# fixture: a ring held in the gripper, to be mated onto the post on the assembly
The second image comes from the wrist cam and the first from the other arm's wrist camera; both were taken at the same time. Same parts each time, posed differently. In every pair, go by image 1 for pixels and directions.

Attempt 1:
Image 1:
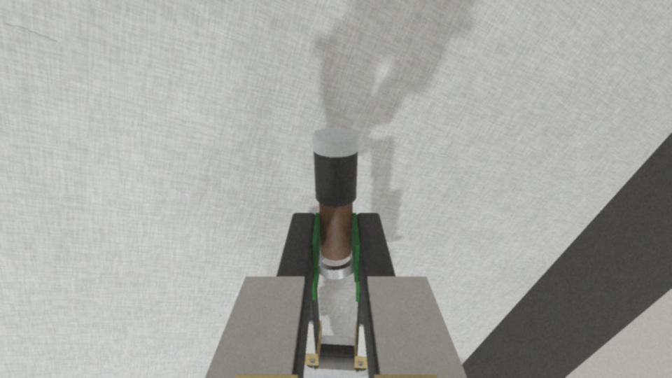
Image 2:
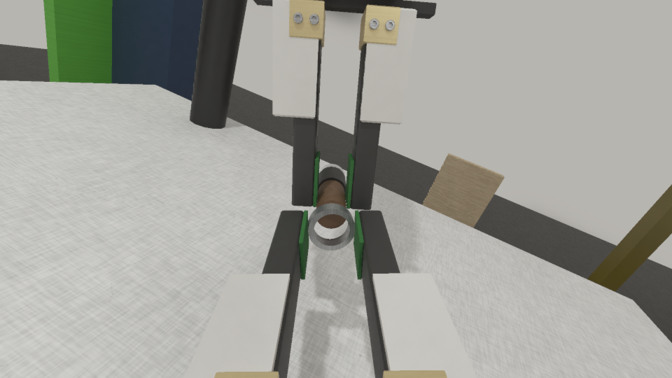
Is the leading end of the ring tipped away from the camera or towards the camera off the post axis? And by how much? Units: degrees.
Towards, 1°
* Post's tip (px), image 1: [336, 250]
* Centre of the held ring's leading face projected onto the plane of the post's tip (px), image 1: [335, 247]
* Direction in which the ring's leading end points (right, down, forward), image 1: [-0.09, -0.88, -0.47]

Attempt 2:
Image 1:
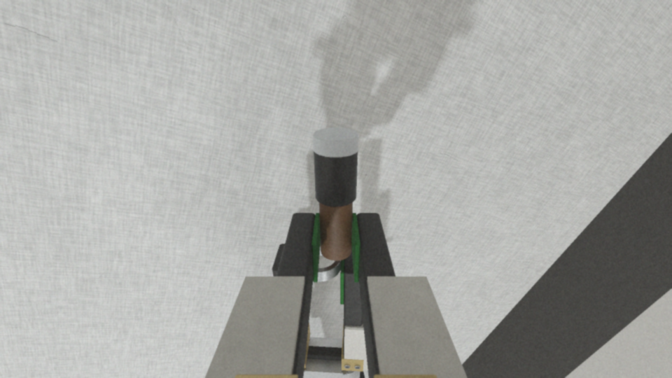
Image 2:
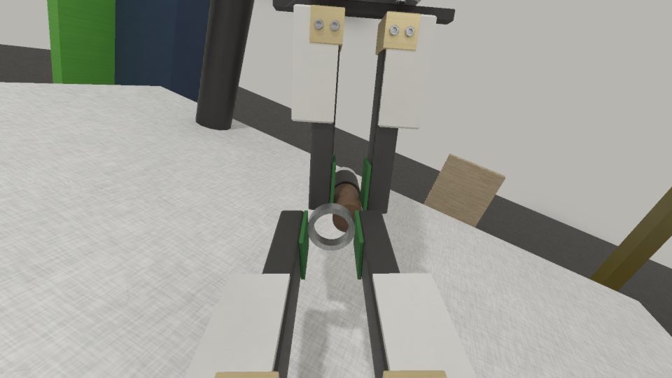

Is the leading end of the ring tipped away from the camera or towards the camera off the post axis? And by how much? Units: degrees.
0°
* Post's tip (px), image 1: [336, 250]
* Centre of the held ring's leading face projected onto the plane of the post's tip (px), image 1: [319, 249]
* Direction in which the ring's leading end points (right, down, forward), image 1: [0.00, -0.89, -0.46]
